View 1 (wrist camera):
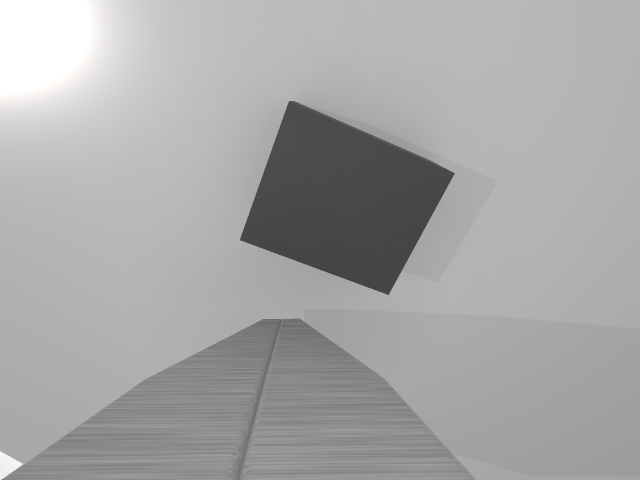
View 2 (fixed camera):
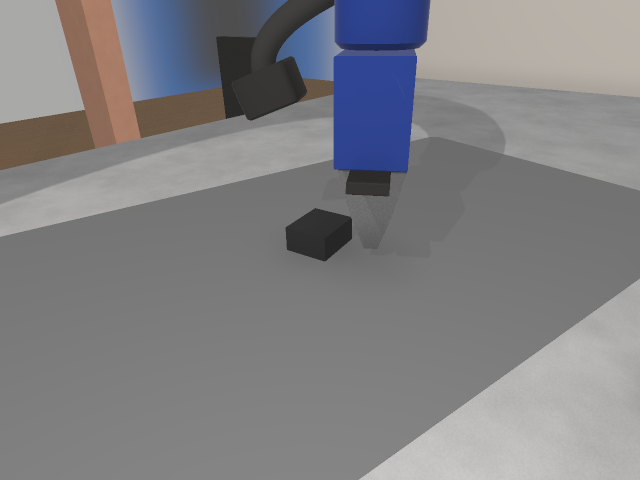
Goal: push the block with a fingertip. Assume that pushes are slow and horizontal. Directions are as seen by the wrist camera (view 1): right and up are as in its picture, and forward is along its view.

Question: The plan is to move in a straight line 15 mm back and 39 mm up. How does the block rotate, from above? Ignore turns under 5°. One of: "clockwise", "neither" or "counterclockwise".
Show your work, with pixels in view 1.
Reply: The push goes from (282, 330) to (274, 172).
In view 1, it goes mostly up.
The center of mass is at (341, 197).
The push's line passes left of the center of mass.
Pushing up, left of the center of mass, turns it clockwise.
Answer: clockwise

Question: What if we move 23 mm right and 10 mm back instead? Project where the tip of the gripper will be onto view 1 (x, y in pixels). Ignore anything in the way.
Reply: (372, 340)
